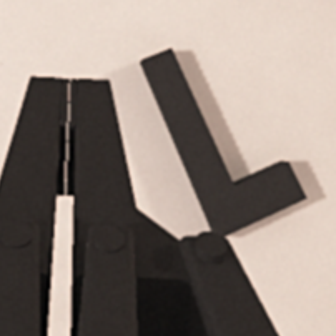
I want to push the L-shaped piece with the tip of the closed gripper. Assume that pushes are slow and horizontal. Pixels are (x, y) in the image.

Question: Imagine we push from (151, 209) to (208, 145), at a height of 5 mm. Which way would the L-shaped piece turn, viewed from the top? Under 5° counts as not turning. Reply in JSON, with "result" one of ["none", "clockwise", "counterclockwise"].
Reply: {"result": "none"}
